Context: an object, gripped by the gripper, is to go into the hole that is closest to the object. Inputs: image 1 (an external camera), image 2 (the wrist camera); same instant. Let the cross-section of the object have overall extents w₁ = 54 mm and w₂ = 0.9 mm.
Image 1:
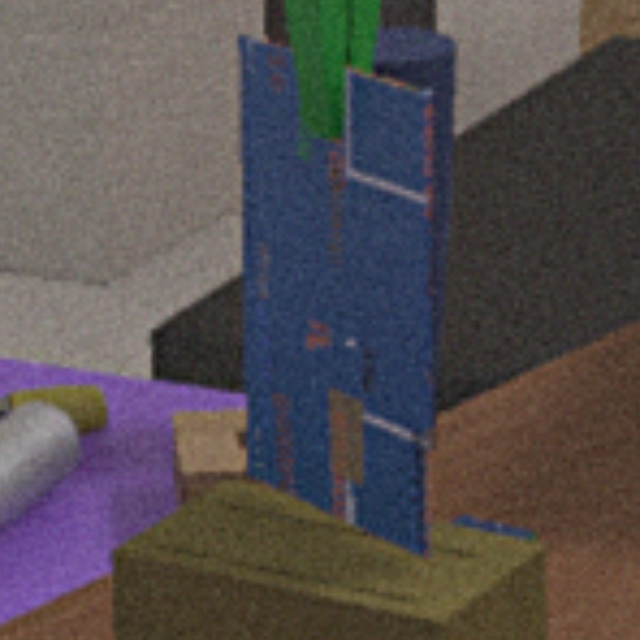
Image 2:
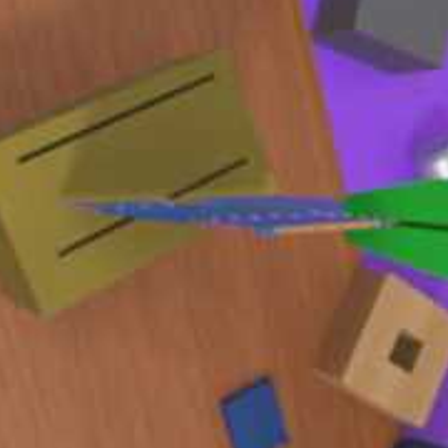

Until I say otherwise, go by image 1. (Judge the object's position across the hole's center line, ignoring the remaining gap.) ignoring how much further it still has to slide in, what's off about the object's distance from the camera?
it's too far

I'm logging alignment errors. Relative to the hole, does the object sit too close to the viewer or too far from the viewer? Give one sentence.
It sits too far from the viewer.

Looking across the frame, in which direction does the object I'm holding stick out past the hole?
To the left.

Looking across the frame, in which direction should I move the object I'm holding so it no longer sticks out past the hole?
To the right.

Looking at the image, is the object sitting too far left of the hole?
Yes

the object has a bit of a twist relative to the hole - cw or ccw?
cw

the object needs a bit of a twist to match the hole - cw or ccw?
ccw
